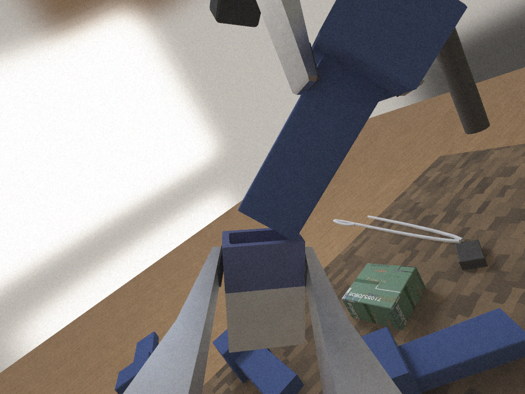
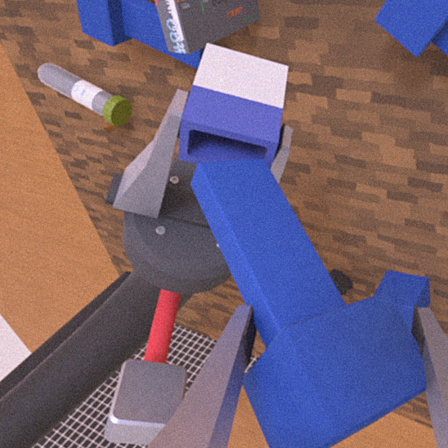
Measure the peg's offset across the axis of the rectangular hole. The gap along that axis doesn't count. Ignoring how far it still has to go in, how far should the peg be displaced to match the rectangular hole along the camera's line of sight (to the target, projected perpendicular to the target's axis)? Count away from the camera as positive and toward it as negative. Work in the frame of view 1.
+2.9 mm
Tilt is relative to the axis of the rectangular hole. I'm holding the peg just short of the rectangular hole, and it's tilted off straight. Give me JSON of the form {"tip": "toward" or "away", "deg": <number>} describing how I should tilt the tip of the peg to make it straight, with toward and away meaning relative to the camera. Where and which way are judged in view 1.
{"tip": "away", "deg": 2.2}
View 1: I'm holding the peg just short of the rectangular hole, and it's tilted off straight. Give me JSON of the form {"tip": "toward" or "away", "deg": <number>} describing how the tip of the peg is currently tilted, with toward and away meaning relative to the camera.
{"tip": "toward", "deg": 2.2}
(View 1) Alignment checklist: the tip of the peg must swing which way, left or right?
right
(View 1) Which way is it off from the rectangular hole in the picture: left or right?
Right
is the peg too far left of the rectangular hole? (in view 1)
no
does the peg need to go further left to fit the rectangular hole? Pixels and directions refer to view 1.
yes
